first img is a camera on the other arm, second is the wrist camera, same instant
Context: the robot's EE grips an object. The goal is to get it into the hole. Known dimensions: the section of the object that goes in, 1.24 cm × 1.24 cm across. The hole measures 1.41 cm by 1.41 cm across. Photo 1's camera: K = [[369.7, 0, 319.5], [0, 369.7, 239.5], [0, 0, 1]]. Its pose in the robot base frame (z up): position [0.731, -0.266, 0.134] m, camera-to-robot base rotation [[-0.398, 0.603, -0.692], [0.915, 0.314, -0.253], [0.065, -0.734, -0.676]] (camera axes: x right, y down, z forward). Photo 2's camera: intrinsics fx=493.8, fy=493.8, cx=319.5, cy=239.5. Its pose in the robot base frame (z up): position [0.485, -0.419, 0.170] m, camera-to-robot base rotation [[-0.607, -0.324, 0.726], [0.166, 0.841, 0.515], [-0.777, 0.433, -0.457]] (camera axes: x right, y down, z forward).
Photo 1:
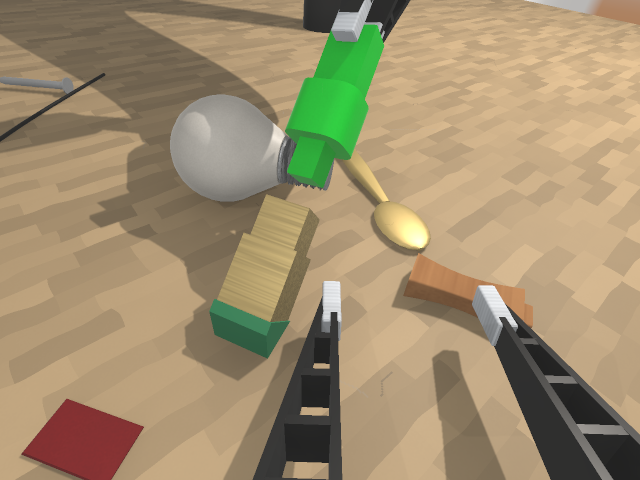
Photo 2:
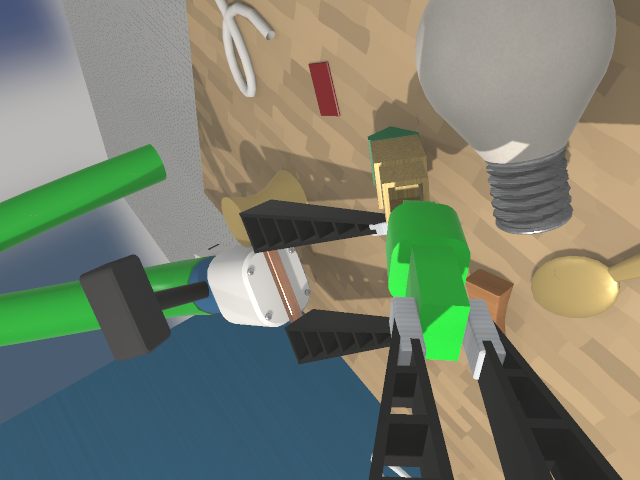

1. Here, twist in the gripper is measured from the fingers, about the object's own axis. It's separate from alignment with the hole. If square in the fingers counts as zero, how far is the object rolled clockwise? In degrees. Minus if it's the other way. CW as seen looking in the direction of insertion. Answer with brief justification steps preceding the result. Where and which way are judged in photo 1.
Across its tip, its midline runs from (293, 177) to (316, 183)
Square in the fingers, that would run from (293, 177) to (316, 183)
So it's rolled about 0°
So: 0
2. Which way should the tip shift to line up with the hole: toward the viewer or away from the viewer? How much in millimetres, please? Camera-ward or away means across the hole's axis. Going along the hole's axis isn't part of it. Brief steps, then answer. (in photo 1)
Photo 1: tip at (305, 180), hole at (294, 207)
Photo 2: tip at (417, 213), hole at (406, 201)
Let g be the gap along the axis, d the offset away from photo 1's camera, and s the offset to the right in photo 1
s ≈ 0.2 mm
In photo 1 it looks 12.5 mm out along the axis: 0.99 g - 0.16 d = 12.5
In photo 2 it looks 2.6 mm across the axis (right is positive): 0.98 d + 0.2 s = 2.6
Solving: g = 13.0 mm, d = 2.6 mm
So: toward, 2.6 mm
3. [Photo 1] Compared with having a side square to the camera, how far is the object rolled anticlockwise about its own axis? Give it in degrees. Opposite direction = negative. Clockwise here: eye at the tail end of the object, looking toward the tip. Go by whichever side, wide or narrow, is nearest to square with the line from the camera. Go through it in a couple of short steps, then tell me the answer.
Across its tip, its midline runs from (293, 177) to (316, 183)
Square to the camera, that would run from (292, 175) to (318, 185)
So it's rolled about 31° clockwise
So: -31
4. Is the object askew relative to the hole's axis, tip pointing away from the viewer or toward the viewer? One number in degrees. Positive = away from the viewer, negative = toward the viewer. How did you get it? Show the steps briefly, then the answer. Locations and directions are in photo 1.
Tip at (305, 180)
50 mm back along its center line: (344, 74)
If it were straight, that would be at (345, 77)
The difference has a component of 2.7 px toward the viewer
At about 1.23 px/mm, that's 2.7 / 1.23 = 2.2 mm
Its tail end leans asin(2.2 / 50) = 3° that way, so its tip points away from the viewer
So: 3
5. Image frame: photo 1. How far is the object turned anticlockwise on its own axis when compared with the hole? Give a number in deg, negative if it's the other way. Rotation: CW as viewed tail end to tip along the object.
-11
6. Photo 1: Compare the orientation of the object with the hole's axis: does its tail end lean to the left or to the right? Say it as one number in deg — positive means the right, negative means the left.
-1
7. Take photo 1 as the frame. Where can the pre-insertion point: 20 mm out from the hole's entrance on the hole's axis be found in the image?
(311, 164)
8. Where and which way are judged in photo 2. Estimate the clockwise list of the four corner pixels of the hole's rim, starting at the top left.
(388, 188), (422, 183), (424, 213), (391, 217)
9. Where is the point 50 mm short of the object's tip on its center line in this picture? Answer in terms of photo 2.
(432, 291)
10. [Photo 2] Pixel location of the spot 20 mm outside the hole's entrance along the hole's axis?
(413, 224)
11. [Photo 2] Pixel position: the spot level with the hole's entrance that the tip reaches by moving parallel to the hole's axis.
(412, 198)
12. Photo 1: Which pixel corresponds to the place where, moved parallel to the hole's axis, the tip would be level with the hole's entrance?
(294, 208)
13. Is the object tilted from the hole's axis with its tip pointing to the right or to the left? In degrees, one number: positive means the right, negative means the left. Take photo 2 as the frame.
3
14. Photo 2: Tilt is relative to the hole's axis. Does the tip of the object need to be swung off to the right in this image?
No.
